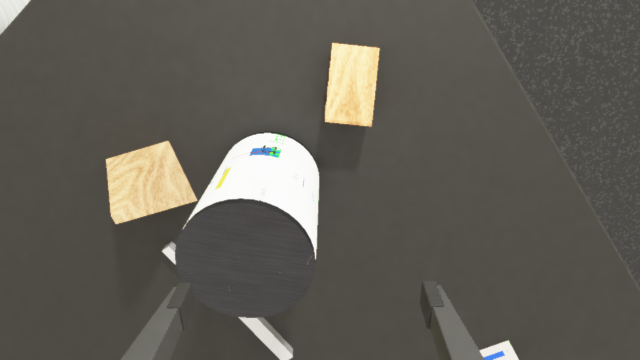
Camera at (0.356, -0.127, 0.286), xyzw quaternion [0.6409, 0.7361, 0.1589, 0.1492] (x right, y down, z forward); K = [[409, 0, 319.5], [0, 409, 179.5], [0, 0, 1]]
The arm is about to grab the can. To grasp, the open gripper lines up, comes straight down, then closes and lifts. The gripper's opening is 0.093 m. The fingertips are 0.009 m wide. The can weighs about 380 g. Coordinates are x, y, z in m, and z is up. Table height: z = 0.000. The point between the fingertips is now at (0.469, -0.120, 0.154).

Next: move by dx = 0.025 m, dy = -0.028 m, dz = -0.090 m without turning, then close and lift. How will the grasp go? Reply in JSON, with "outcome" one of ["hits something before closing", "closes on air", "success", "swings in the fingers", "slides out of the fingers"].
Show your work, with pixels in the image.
Open fingertips: (191, 224) and (338, 222)
Their height above the table: 0.064 m
Way in: clear.
The fingers overlap it by 0.046 m from their tips.
Width at the pads: 0.073 m
Once gripped, the pads press on it head-on.
Weight: about 380 g
Center of mass: (260, 212), 0.003 m horizontally from the middle of where it's gripped
The pads can hold that.
Answer: {"outcome": "success"}

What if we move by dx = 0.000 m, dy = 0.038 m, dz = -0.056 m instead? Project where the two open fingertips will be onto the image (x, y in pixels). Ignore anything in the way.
(295, 232) and (469, 230)

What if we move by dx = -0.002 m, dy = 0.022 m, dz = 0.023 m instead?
(235, 338) and (494, 337)

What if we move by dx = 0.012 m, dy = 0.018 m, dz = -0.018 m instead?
(244, 291) and (444, 290)

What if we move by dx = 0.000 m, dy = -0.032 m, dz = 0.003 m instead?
(112, 290) and (344, 288)

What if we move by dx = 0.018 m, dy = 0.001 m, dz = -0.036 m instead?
(217, 274) and (400, 273)

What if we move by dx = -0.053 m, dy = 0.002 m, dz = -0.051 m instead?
(230, 134) and (429, 131)

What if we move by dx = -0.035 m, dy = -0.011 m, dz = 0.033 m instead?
(125, 273) and (435, 270)

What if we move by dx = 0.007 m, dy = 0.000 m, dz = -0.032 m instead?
(213, 260) and (403, 259)
